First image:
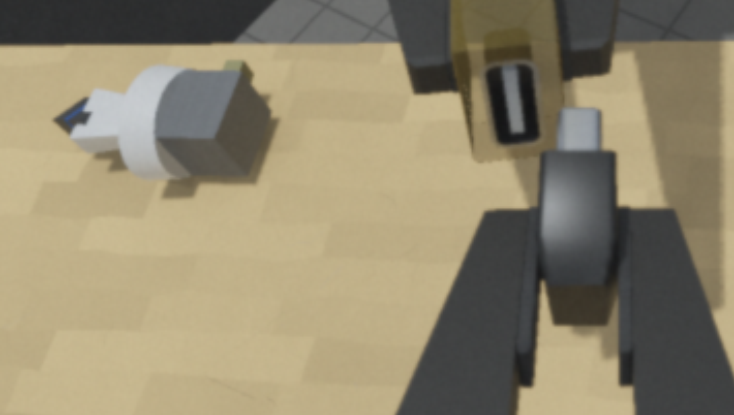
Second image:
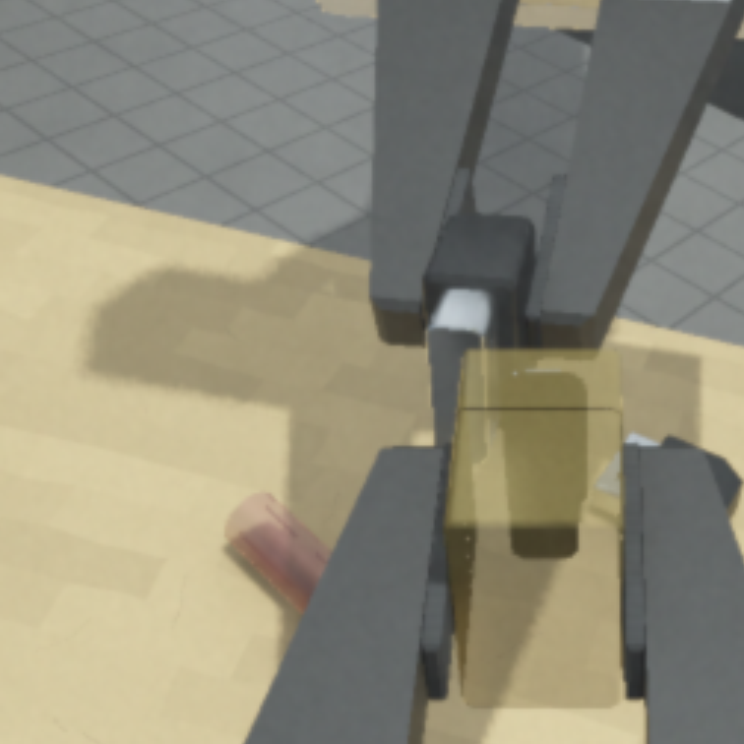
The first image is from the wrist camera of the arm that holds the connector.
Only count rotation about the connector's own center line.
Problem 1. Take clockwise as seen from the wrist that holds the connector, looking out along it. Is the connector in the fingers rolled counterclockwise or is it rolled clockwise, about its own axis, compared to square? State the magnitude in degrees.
0 degrees

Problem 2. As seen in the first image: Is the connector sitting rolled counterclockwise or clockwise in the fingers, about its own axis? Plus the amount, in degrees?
0 degrees

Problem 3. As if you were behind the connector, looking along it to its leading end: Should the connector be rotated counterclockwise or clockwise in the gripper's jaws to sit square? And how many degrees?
0 degrees
